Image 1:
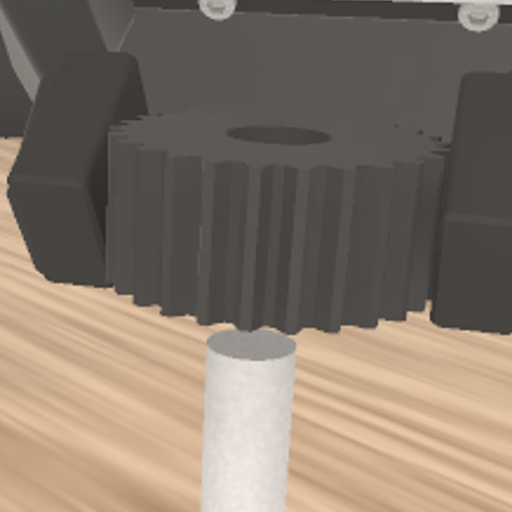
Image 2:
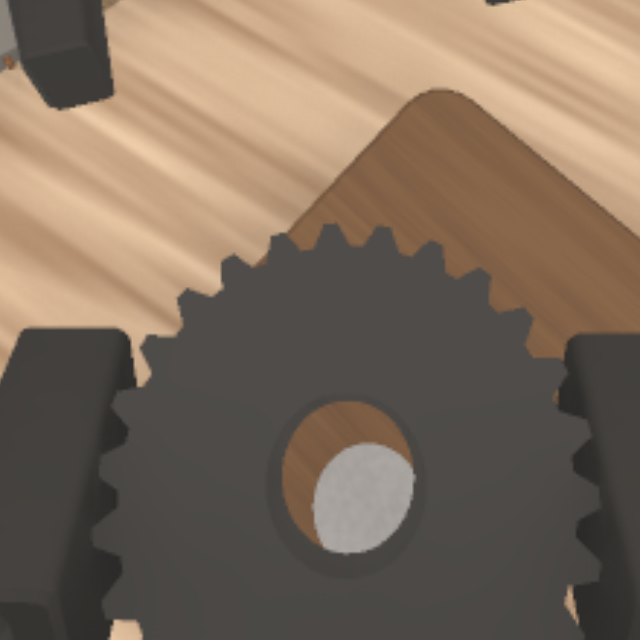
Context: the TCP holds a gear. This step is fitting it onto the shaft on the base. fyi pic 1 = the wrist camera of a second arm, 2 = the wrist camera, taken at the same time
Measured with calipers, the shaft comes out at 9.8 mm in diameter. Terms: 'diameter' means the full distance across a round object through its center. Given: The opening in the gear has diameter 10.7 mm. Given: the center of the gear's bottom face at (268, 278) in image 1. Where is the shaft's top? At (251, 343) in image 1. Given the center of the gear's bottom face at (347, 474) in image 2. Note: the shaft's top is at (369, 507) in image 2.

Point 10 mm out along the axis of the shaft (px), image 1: (256, 255)
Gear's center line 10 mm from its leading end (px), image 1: (275, 182)
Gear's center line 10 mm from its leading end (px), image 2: (346, 478)
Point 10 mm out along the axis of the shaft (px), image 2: (372, 514)
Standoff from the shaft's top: 8.4 mm
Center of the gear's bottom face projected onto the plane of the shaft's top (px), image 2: (347, 472)
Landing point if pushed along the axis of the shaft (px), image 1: (263, 354)

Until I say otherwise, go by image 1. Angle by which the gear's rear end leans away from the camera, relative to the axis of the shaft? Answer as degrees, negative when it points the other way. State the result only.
1

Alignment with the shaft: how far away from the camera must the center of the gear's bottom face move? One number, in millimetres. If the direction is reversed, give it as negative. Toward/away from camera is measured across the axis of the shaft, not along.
2.9

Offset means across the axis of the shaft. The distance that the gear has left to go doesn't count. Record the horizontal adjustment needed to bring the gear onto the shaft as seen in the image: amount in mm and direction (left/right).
1.4 mm left

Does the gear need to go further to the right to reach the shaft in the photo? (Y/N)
N

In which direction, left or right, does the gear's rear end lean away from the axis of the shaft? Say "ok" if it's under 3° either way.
ok
